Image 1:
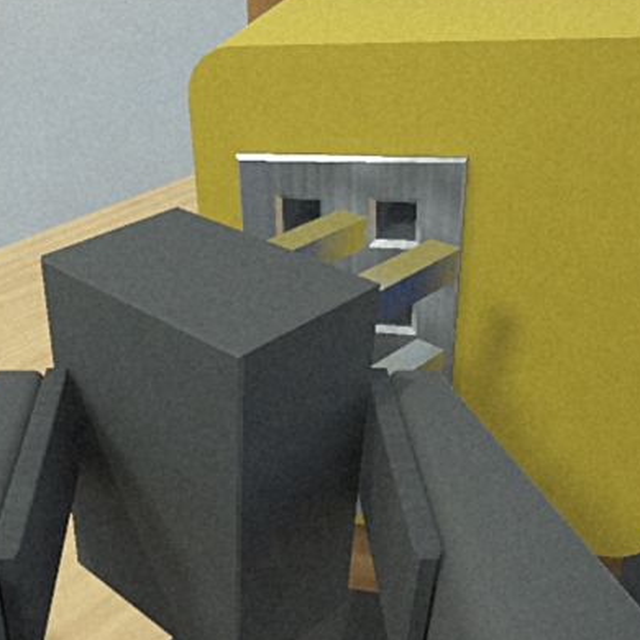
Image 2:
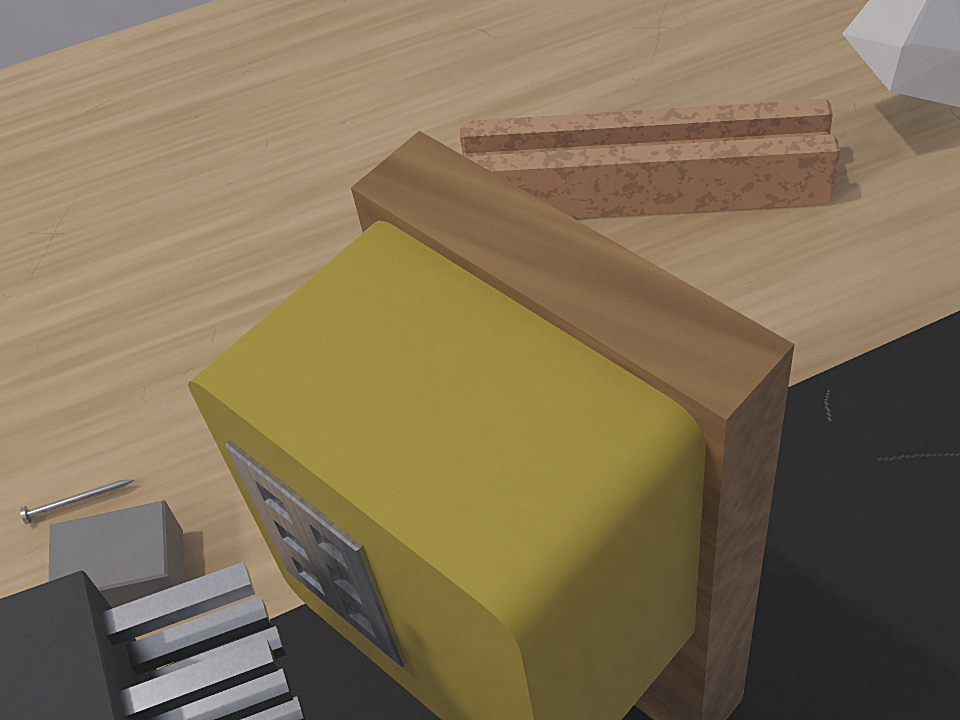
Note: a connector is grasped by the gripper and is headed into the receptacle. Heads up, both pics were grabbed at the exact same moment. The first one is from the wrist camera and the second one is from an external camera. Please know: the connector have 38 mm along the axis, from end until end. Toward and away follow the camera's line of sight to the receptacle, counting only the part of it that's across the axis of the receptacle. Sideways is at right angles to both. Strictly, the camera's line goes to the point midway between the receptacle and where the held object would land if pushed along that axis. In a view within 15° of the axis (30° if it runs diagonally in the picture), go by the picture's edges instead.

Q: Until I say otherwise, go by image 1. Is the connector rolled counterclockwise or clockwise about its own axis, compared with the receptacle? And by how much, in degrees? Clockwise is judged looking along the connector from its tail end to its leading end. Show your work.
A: Across its leading end, its midline runs from (374, 436) to (398, 227)
Matched to the receptacle, that would run from (381, 440) to (389, 225)
So it's rolled about 5° clockwise
Final answer: Clockwise, 5°

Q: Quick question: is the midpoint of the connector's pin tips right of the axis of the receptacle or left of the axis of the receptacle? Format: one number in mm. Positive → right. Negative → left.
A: 5.8

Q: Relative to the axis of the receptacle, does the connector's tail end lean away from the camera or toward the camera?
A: Away

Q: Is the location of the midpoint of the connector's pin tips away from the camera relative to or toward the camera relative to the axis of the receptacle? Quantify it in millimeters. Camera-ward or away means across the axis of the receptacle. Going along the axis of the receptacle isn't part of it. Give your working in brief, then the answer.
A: Image 1: leading end at (385, 340), receptacle at (346, 308)
Image 2: leading end at (276, 646), receptacle at (317, 562)
Let g be the gap along the axis, d the offset away from image 1's camera, and s the offset to the right in image 1
s ≈ 5.8 mm
In image 1 it looks 1.7 mm out along the axis: 0.47 g + 0.88 d - 0.04 s = 1.7
In image 2 it looks 12.6 mm out along the axis: 0.98 g + 0.19 d - 0.04 s = 12.6
Solving: g = 14.1 mm, d = -5.4 mm
Final answer: Toward, 5.4 mm
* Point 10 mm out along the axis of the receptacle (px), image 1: (332, 343)
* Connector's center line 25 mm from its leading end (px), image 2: (108, 709)
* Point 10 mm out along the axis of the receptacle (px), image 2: (270, 608)
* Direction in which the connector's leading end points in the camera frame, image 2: [0.93, -0.32, 0.16]
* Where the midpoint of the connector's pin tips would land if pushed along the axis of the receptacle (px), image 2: (345, 578)
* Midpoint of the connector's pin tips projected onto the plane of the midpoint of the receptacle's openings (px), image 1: (401, 289)

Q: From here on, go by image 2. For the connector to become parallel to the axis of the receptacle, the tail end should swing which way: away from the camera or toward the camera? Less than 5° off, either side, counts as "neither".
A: Toward

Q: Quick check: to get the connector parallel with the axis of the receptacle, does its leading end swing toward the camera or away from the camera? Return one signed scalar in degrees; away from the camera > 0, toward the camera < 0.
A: 12
